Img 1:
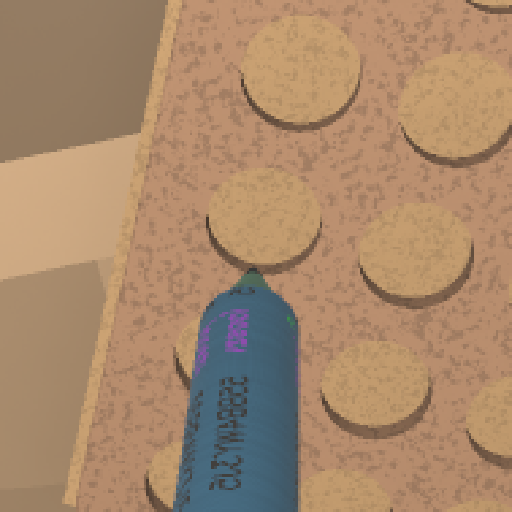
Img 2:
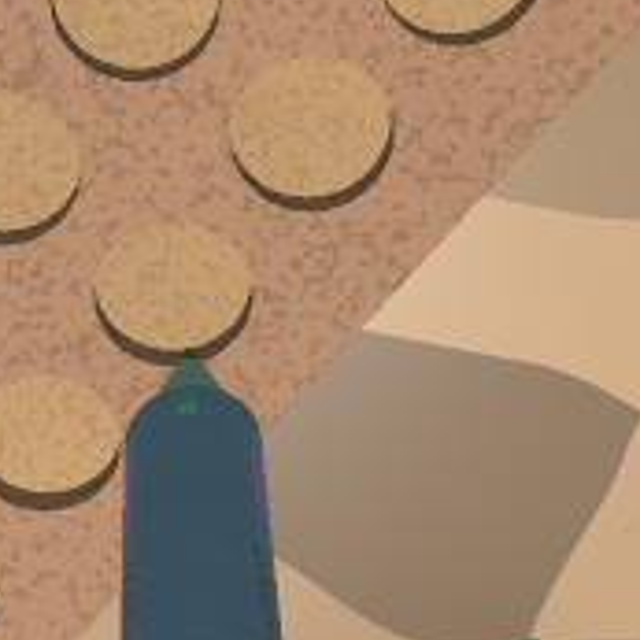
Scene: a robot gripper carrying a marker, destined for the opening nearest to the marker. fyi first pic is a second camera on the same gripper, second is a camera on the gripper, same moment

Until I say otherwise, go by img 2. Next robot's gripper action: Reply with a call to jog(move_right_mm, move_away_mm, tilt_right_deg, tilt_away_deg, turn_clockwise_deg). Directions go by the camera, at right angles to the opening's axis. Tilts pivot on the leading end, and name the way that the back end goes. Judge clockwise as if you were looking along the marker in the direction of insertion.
jog(-1.9, 0.7, 0, 0, 0)
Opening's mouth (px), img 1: (263, 222)
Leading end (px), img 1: (253, 271)
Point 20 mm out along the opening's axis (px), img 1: (261, 264)
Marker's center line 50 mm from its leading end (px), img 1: (243, 407)
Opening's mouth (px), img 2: (173, 295)
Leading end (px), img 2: (189, 354)
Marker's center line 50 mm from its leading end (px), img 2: (198, 562)
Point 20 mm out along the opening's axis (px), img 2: (175, 360)
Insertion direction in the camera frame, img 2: [-0.03, -0.44, 0.90]
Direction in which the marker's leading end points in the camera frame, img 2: [-0.03, -0.44, 0.90]
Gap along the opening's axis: 19.8 mm
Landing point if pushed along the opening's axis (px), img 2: (187, 290)
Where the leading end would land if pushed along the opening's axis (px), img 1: (256, 229)
